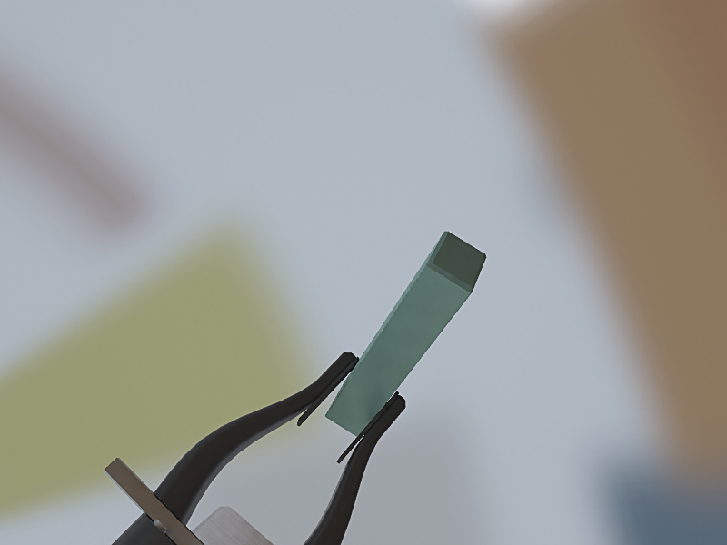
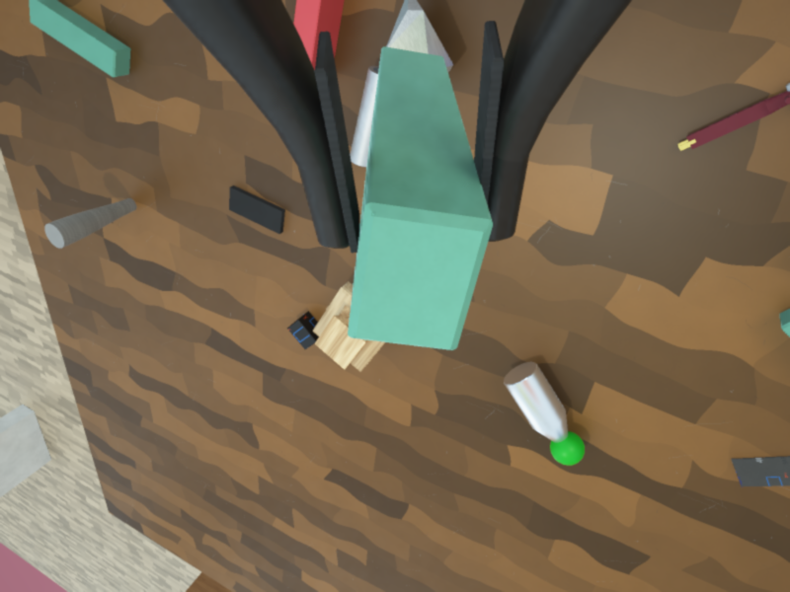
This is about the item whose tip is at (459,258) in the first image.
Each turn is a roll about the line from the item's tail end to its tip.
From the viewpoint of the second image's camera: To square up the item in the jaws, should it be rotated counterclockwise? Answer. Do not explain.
yes
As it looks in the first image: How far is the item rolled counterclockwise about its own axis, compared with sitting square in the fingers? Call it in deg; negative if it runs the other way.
12
